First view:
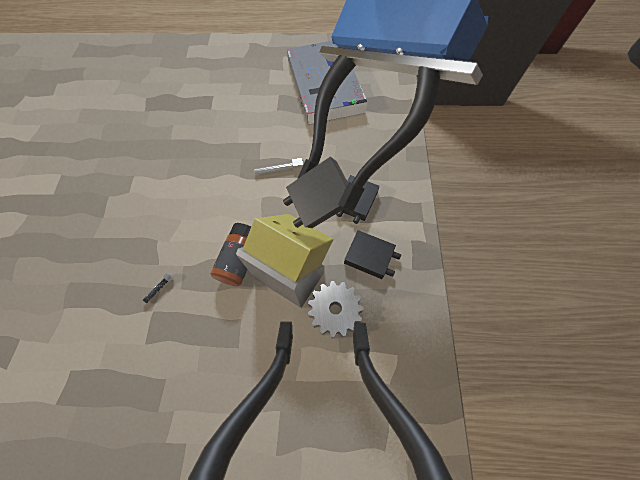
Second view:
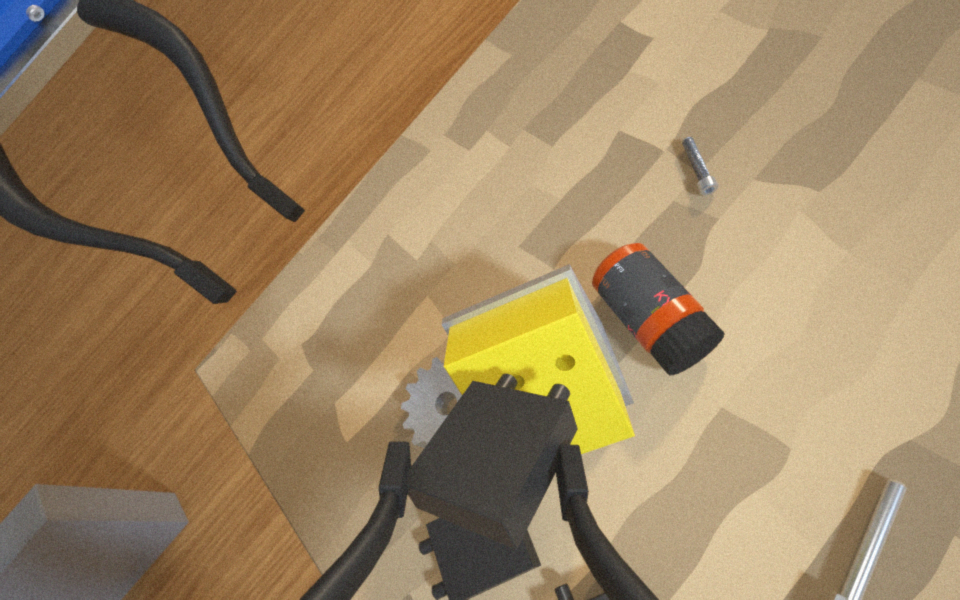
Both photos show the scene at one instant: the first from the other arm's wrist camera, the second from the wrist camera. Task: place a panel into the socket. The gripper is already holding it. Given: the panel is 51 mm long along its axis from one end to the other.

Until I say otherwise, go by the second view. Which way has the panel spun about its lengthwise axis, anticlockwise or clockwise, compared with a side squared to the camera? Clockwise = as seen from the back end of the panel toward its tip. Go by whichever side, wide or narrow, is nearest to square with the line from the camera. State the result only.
anticlockwise
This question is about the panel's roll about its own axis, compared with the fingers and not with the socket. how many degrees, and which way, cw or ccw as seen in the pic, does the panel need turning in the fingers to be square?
21° cw
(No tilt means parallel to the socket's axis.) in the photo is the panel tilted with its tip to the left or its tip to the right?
right
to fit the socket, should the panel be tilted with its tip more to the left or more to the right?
left
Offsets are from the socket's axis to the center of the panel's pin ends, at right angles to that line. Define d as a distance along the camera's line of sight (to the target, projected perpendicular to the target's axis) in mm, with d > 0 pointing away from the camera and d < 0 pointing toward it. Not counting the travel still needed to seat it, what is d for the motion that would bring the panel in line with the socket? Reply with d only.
5.5
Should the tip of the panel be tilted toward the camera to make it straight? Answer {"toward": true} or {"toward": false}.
{"toward": false}
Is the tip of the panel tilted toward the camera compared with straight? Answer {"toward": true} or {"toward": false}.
{"toward": true}
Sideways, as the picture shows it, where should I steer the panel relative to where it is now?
Further right
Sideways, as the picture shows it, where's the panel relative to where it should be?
Too far left
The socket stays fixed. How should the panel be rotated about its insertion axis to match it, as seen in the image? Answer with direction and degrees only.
counterclockwise 11 degrees
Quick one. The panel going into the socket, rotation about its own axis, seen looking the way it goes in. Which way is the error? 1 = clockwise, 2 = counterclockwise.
1
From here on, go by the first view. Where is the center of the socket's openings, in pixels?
(286, 228)
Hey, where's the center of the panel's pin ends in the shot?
(290, 213)
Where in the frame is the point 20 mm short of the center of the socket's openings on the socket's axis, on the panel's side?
(296, 206)
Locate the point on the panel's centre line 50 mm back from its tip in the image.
(343, 179)
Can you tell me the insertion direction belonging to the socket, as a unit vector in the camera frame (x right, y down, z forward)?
[-0.41, 0.87, 0.28]
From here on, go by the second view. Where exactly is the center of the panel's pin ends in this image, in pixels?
(535, 383)
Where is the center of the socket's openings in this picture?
(539, 372)
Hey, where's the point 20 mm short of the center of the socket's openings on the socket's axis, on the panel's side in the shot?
(544, 408)
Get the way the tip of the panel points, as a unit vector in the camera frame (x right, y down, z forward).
[0.50, -0.62, 0.61]
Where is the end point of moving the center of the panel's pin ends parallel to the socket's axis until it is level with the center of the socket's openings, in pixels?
(532, 360)
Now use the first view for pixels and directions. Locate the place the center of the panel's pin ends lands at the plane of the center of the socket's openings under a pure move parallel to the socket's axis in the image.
(283, 229)
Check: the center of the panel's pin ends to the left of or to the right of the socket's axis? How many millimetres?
left, 2.0 mm
